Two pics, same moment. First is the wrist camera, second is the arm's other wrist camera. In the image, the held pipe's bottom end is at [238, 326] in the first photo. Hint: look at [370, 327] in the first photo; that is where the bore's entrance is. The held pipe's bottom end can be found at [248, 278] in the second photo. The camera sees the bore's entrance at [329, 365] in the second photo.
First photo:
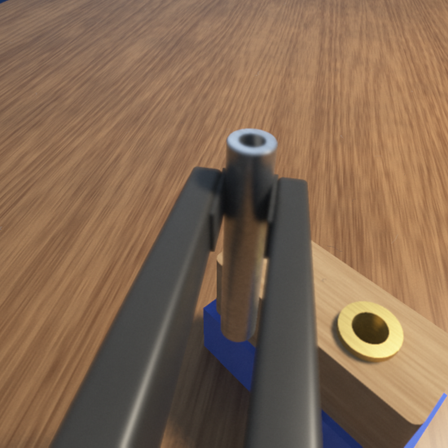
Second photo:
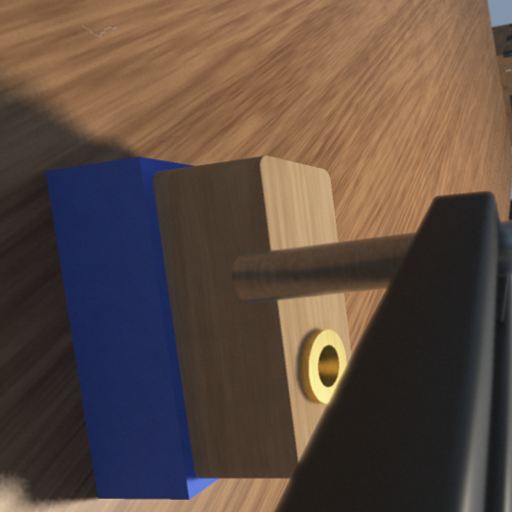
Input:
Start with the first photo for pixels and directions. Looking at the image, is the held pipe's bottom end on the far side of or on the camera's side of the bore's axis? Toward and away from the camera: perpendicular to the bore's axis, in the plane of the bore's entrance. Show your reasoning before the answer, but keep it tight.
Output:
The first photo: tip at [238, 326], bore at [370, 327]
The second photo: tip at [248, 278], bore at [329, 365]
Let g be the gap along the axis, d the offset away from the first photo's camera, and s the offset to the right in the first photo
s ≈ -38.9 mm
In the first photo it looks -17.4 mm out along the axis: 0.61 g + 0.77 d + 0.18 s = -17.4
In the second photo it looks -16.4 mm out along the axis: 0.87 g + 0.37 d + 0.32 s = -16.4
Solving: g = 1.8 mm, d = -14.9 mm
Answer: camera's side

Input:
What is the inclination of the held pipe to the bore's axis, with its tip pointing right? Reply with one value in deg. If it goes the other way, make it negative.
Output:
0

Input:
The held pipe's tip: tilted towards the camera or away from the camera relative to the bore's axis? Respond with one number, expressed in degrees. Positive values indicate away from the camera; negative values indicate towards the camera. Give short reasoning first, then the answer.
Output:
Tip at [238, 326]
50 mm back along its center line: [248, 194]
If it were straight, that would be at [246, 199]
The difference has a component of 5.5 px away from the camera
At about 2.97 px/mm, that's 5.5 / 2.97 = 1.9 mm
Its back end leans asin(1.9 / 50) = 2° that way, so its tip points towards the camera
Answer: -2

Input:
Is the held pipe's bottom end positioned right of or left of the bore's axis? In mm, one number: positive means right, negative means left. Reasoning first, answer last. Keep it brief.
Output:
Tip at [238, 326], bore at [370, 327]
Gap along the axis ≈ 2.0 mm
Pushed straight in, it lands at [237, 330]
Its miss has a component of 127.8 px left
Scale that way ≈ 3.29 px/mm
Offset = 127.8 / 3.29 = 38.8 mm
Answer: -38.8
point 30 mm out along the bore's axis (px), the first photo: [398, 264]
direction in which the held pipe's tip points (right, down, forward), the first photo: [-0.07, 0.77, 0.63]
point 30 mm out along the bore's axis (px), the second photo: [431, 360]
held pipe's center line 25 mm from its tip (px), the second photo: [358, 265]
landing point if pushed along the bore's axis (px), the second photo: [240, 279]

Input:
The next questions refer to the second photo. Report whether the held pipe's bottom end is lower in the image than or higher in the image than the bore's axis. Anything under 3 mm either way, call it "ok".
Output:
higher

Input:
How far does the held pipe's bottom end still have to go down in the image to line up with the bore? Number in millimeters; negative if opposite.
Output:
22.4
